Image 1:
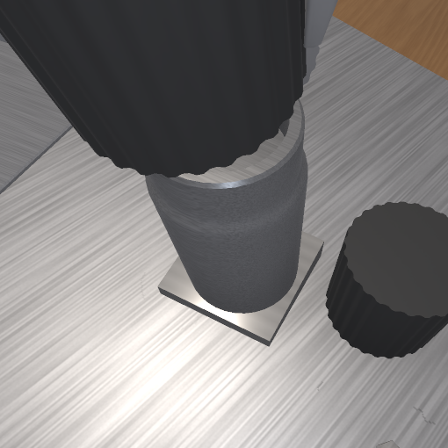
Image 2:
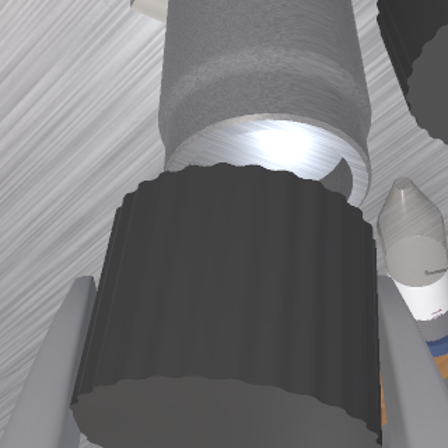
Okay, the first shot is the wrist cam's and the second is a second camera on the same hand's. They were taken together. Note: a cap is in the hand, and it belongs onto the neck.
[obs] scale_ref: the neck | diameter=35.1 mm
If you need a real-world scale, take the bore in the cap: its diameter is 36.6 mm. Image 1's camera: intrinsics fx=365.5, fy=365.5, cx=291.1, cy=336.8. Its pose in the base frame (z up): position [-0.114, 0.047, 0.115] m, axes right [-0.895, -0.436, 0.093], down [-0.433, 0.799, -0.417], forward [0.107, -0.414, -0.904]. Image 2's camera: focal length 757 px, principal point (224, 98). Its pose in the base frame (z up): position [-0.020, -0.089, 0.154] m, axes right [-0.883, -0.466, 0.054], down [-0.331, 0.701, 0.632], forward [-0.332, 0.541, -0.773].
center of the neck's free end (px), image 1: (218, 115)
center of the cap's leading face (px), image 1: (186, 75)
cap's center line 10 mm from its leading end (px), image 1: (163, 11)
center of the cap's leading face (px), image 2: (243, 241)
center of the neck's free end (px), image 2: (267, 187)
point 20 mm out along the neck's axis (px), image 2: (272, 294)
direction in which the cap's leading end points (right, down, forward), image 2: [0.11, -0.74, 0.66]
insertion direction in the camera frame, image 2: [0.00, -0.71, 0.70]
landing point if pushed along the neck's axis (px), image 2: (242, 194)
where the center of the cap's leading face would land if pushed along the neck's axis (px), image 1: (197, 122)
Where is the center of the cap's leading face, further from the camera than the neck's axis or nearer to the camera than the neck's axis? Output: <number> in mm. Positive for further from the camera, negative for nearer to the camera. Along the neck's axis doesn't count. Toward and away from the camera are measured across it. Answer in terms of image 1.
-1
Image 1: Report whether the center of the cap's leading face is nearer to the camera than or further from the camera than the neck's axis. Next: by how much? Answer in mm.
nearer, 1 mm
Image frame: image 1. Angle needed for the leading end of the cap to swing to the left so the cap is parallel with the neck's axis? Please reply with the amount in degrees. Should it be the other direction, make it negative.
6.3
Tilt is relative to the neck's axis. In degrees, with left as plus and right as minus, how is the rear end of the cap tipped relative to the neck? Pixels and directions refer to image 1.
+6.3°
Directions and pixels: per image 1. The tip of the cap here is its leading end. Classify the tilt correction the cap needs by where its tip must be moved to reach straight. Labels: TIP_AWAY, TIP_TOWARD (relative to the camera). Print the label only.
TIP_TOWARD
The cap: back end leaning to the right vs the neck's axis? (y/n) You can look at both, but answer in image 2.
no
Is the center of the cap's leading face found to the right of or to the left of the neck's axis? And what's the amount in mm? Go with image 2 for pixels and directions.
left, 4 mm
